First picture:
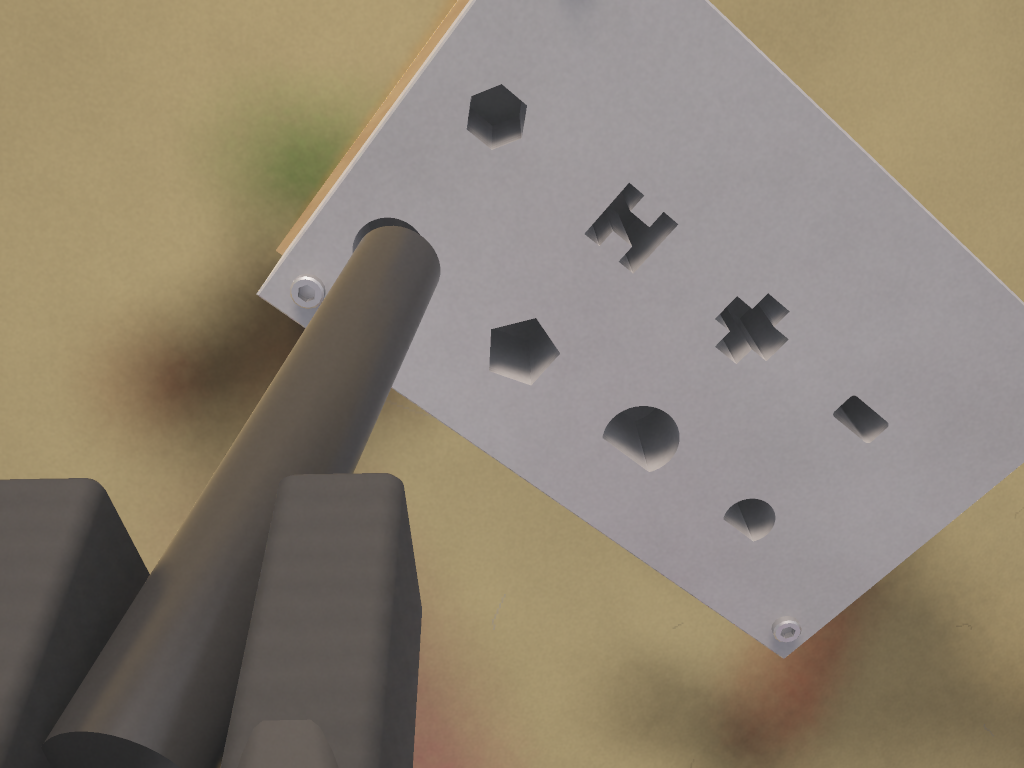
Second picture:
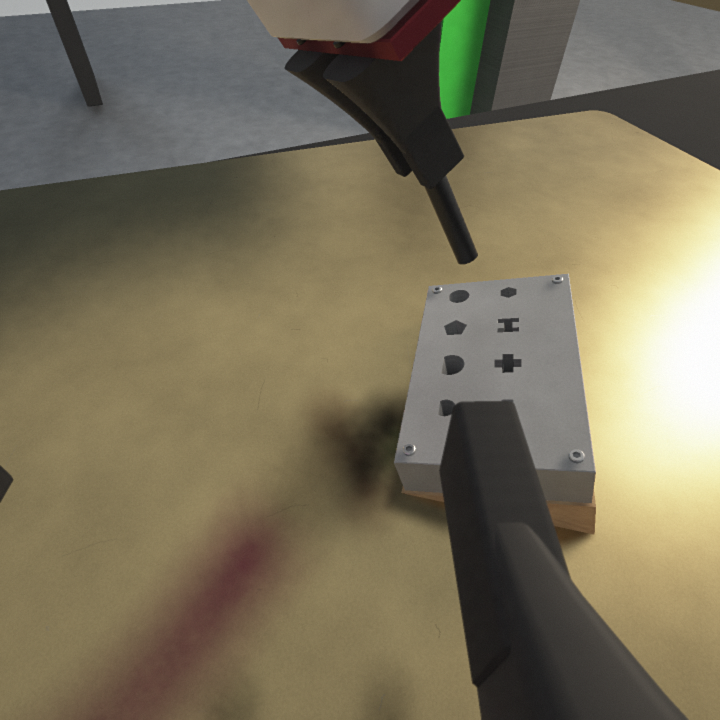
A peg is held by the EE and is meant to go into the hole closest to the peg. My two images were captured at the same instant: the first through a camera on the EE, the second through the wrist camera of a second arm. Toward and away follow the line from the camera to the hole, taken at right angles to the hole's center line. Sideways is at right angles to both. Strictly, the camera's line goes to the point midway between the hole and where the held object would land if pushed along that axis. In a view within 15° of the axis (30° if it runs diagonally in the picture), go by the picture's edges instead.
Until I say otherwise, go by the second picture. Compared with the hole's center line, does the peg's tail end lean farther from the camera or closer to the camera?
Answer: farther

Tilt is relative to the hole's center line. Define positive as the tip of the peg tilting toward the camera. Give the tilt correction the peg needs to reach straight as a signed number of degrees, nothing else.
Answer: -3

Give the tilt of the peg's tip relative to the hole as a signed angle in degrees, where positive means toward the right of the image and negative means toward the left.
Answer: +13°

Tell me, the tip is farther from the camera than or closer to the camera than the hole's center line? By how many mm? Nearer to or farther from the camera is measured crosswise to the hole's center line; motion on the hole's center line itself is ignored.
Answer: closer, 0.3 mm

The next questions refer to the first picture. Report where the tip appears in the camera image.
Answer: x=397, y=265

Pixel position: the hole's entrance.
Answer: x=389, y=253

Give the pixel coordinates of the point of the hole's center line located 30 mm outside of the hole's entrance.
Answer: x=361, y=336

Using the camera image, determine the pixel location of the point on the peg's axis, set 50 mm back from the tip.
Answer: x=228, y=582

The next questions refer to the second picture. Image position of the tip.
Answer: x=467, y=257

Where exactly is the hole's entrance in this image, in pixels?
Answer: x=458, y=296

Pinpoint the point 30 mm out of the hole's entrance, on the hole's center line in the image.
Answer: x=450, y=246

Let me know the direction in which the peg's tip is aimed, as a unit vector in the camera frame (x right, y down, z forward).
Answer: [0.47, 0.69, 0.55]

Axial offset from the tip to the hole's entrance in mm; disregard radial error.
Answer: 22.2 mm

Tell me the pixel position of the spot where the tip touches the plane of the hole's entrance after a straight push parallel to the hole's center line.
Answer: x=472, y=294

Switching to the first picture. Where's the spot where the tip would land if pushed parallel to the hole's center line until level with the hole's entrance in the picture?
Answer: x=413, y=214

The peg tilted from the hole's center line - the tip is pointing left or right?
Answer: right

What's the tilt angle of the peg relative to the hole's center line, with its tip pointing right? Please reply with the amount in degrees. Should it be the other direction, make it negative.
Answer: 6
